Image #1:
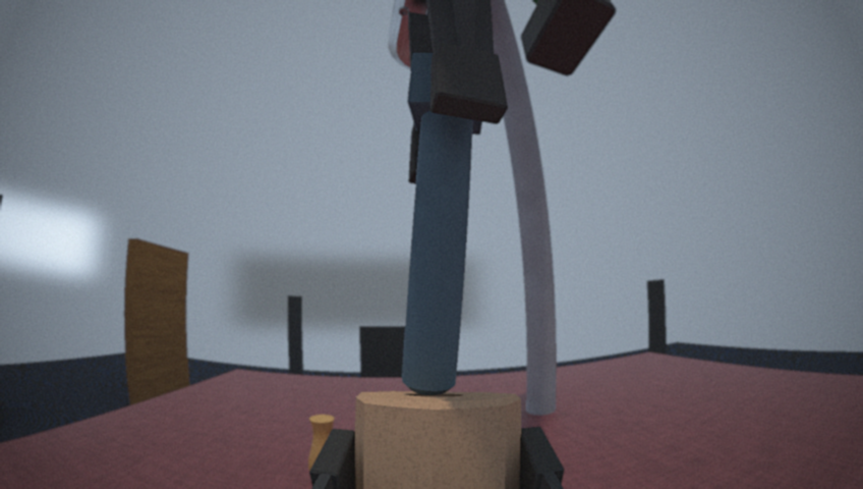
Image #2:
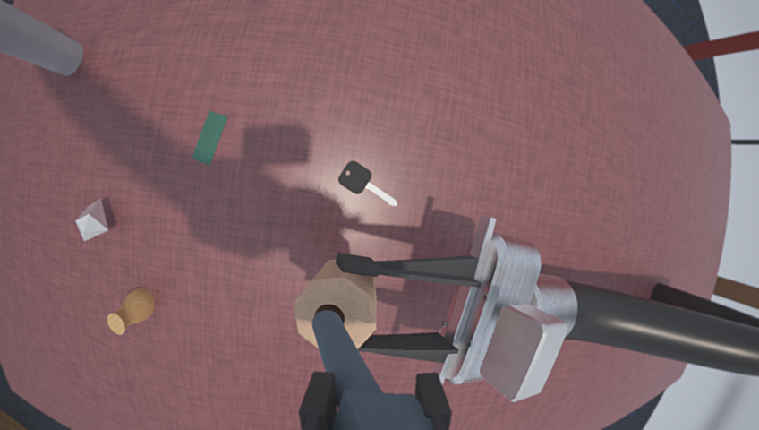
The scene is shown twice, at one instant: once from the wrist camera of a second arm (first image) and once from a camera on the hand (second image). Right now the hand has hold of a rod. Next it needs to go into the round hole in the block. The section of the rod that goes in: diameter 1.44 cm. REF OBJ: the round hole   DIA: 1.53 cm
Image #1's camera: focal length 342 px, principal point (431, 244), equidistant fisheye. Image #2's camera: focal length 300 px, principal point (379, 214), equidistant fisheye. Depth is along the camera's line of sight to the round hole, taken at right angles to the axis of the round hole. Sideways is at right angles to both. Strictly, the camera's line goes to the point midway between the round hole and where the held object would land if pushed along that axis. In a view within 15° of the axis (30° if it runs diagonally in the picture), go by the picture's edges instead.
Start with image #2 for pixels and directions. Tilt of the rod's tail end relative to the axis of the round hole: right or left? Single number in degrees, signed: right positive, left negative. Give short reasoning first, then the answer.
Tip at (326, 322)
50 mm back along its center line: (349, 377)
If it were straight, that would be at (302, 377)
The difference has a component of 43.3 px right
At about 2.98 px/mm, that's 43.3 / 2.98 = 14.5 mm
Its tail end leans asin(14.5 / 50) = 17° that way, so its tip points left
Answer: 17

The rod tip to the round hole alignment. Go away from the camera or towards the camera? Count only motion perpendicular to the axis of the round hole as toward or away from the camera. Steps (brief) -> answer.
Image #2: tip at (326, 322), round hole at (329, 318)
Image #1: tip at (428, 388), round hole at (434, 395)
Let g be the gap along the axis, d the offset away from image #2's camera, and s the offset to the right in image #2
s ≈ -0.8 mm
In image #2 it looks 2.5 mm out along the axis: 0.41 g + 0.91 d + 0.01 s = 2.5
In image #1 it looks 1.8 mm out along the axis: 1.0 g + 0.01 d - 0.06 s = 1.8
Solving: g = 1.7 mm, d = 2.0 mm
Answer: towards
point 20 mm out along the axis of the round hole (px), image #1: (435, 321)
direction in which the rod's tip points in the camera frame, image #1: [-0.07, 1.00, -0.07]
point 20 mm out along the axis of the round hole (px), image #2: (322, 335)
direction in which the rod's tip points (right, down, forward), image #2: [-0.32, -0.05, 0.95]
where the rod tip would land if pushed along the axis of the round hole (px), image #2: (326, 320)
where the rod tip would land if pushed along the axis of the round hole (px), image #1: (428, 394)
